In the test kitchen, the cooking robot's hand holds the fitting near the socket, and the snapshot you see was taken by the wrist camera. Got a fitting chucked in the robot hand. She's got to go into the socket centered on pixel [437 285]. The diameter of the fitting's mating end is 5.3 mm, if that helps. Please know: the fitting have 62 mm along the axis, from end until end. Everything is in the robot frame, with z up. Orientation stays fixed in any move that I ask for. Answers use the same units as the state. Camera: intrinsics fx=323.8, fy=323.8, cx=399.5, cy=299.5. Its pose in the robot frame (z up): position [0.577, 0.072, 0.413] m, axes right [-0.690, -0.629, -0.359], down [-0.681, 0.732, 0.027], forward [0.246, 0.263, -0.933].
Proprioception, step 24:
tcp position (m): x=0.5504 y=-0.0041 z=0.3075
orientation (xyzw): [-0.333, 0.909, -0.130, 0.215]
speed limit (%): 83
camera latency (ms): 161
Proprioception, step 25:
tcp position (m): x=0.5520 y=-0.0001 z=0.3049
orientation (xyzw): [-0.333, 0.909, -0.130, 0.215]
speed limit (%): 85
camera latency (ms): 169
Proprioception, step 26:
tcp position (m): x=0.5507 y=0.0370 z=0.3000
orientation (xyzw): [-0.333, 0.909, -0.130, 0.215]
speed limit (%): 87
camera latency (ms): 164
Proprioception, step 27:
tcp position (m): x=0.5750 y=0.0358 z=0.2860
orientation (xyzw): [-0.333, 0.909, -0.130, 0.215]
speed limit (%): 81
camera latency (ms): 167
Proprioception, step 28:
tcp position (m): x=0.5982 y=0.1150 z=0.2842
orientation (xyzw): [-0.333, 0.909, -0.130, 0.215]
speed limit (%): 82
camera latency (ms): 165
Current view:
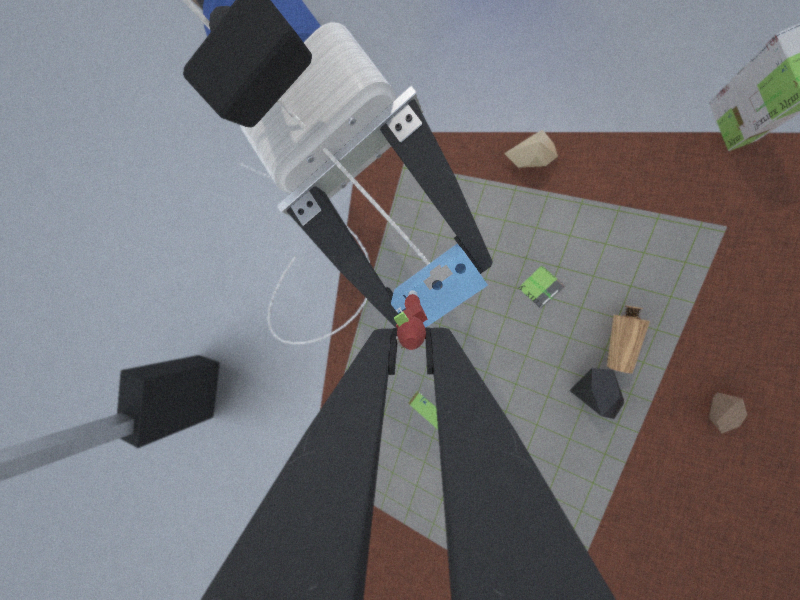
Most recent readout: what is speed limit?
82%
